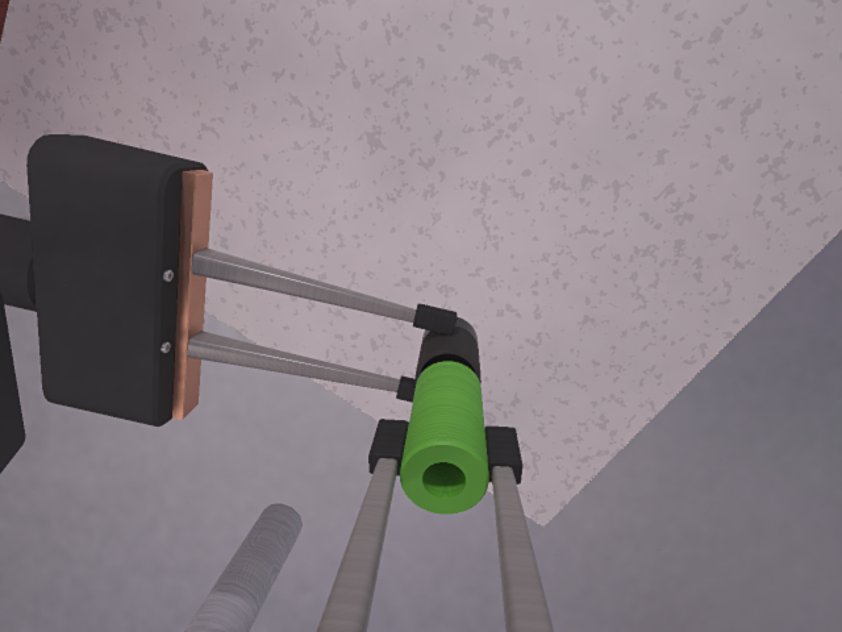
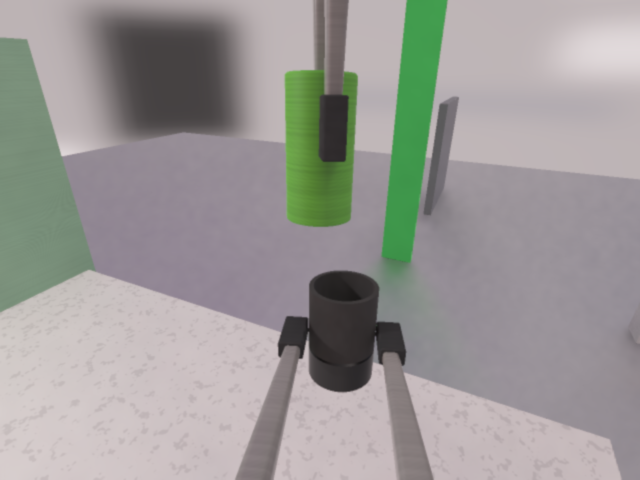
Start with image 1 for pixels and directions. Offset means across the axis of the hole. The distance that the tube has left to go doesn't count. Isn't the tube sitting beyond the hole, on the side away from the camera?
No
